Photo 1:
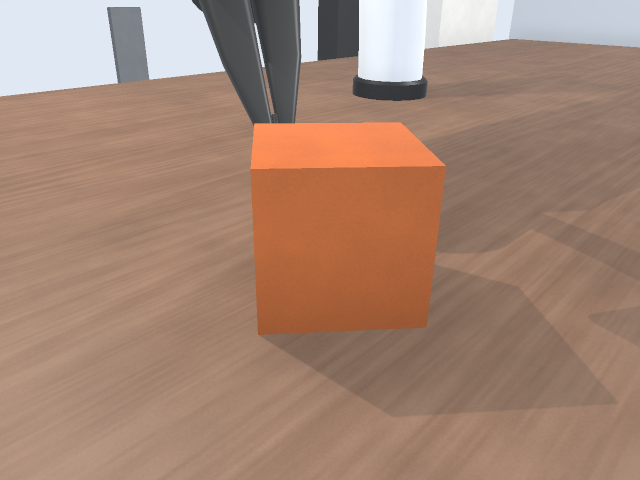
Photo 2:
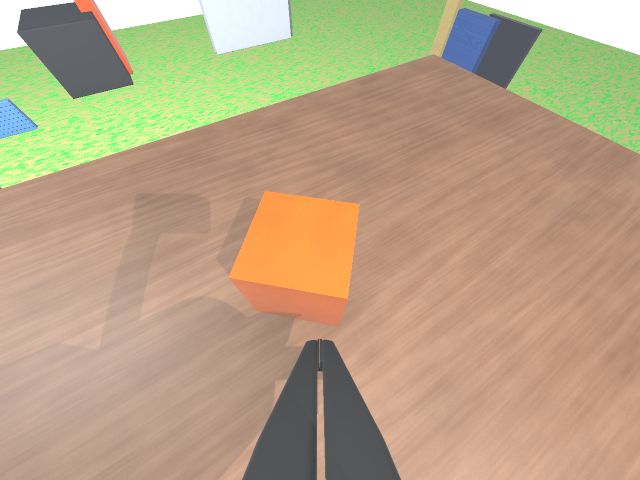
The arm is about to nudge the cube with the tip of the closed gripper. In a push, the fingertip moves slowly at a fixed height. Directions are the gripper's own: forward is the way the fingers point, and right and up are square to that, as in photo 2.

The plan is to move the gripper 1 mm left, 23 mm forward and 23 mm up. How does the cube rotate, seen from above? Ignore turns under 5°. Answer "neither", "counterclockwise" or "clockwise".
counterclockwise

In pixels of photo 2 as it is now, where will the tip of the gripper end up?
(318, 282)

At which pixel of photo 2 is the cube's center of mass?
(303, 261)
